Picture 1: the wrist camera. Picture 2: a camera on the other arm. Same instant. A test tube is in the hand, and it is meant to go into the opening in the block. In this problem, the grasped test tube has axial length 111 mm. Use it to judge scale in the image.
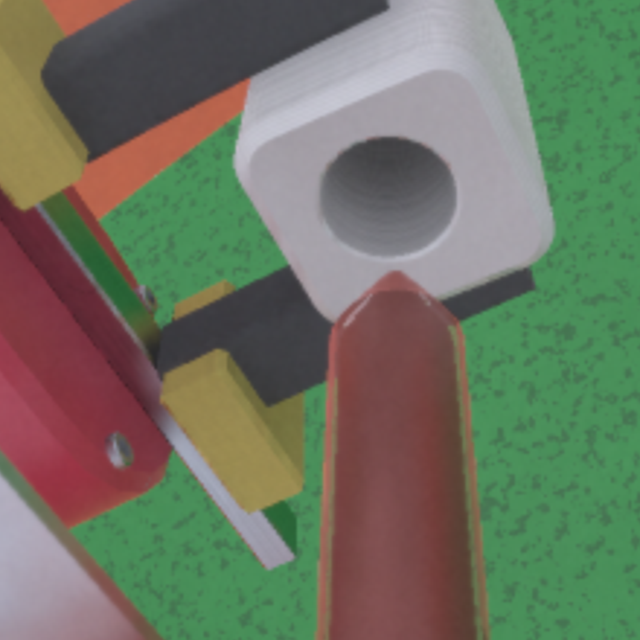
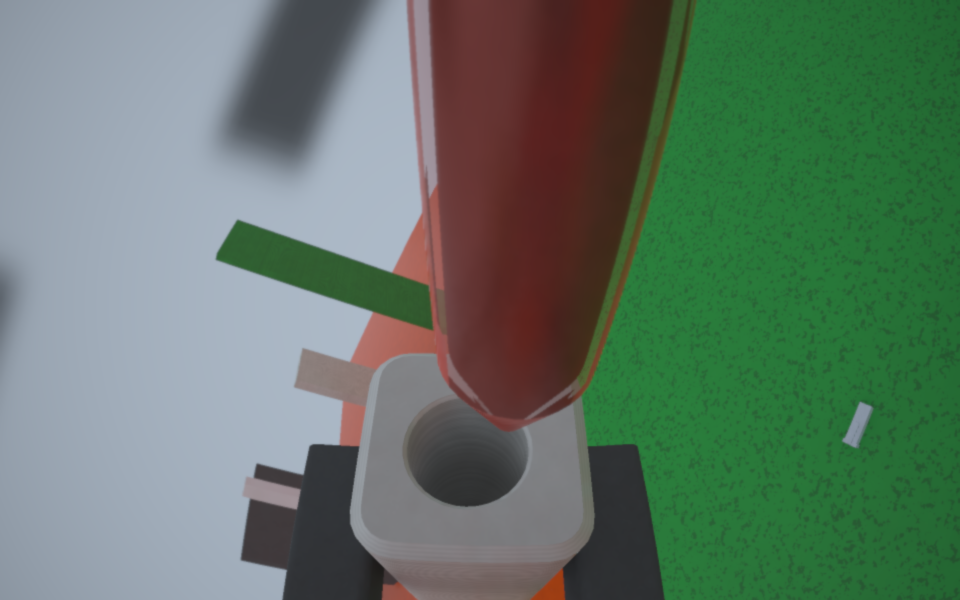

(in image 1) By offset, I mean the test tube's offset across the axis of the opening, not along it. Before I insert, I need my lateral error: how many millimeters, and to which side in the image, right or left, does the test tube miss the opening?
1 mm, right
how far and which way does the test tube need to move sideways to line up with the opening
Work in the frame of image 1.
1 mm left
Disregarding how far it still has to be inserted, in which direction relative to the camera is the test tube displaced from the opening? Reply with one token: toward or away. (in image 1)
away
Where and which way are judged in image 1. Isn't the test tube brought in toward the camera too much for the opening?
No
